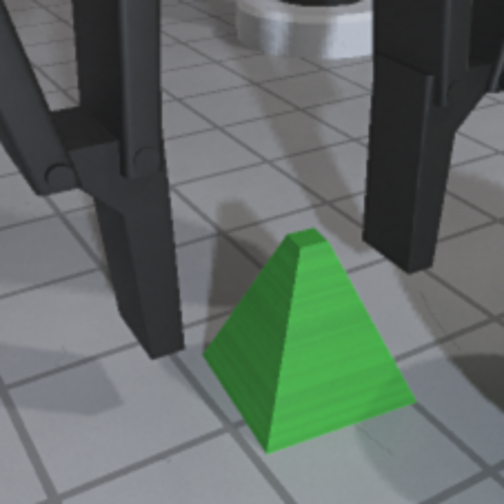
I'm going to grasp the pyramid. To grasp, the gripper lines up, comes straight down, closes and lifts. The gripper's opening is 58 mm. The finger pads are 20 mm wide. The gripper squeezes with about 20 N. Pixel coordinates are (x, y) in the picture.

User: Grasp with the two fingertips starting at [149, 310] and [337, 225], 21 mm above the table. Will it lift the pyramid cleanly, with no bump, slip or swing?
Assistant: No.
